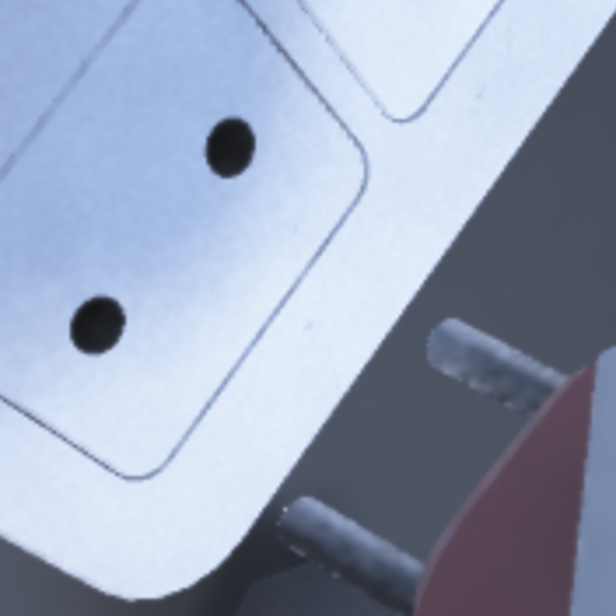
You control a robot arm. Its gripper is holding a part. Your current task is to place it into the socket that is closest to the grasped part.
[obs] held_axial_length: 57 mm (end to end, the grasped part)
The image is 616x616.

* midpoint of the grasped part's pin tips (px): (370, 428)
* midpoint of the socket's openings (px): (165, 235)
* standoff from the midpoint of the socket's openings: 25 mm
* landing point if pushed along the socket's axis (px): (162, 315)
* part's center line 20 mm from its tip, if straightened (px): (557, 530)
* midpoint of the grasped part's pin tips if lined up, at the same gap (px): (378, 345)

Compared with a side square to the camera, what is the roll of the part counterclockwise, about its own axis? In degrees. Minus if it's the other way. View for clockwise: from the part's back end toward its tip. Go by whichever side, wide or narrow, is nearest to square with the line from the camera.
-15

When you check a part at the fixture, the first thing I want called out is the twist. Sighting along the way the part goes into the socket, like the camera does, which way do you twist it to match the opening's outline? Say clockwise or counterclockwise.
counterclockwise

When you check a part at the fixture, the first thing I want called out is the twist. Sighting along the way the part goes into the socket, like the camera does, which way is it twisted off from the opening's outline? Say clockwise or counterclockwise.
clockwise

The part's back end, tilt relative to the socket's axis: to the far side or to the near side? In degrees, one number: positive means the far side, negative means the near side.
1

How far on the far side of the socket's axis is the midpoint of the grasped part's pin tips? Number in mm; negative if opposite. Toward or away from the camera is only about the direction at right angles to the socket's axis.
4

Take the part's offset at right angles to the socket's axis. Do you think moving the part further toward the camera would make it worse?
No
